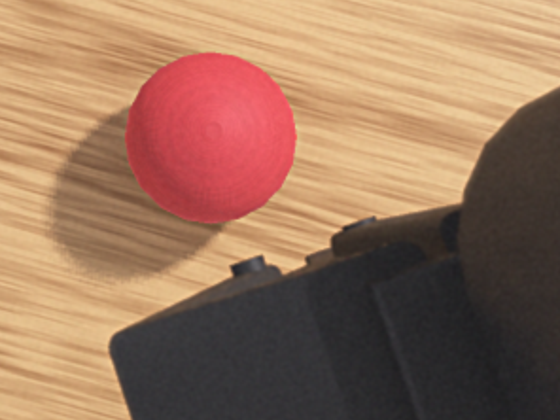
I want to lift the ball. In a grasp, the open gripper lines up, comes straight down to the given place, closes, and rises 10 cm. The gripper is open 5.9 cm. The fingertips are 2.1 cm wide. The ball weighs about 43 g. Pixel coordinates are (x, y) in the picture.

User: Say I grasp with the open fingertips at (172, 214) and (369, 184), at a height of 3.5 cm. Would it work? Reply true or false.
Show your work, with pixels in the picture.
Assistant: Way in: a finger hits the ball at (165, 179).
Answer: false
